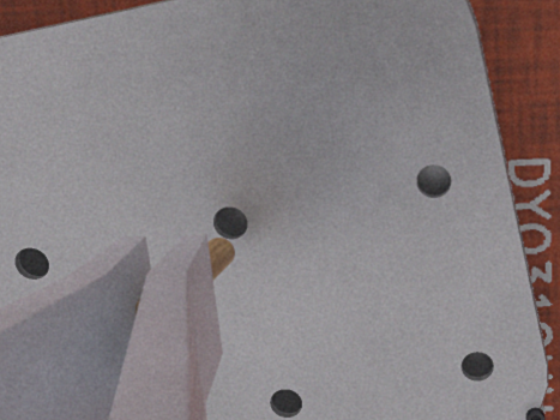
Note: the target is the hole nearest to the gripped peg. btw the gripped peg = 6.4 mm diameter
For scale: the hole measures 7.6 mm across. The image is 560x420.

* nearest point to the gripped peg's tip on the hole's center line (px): (217, 237)

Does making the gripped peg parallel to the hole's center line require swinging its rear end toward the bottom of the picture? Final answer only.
yes

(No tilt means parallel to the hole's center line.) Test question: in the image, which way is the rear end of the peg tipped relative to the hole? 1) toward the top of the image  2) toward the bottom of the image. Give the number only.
1
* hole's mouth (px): (230, 223)
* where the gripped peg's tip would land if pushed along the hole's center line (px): (232, 236)
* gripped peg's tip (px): (219, 252)
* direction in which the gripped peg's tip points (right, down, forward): [0.00, -0.16, 0.99]

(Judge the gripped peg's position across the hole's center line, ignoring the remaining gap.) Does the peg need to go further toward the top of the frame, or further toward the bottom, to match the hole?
Further toward the top

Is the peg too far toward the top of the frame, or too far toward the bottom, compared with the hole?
Too far toward the bottom
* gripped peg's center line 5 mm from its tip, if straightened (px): (212, 261)

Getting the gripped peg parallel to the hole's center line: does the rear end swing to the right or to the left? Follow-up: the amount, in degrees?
0 deg
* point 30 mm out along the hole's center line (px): (182, 279)
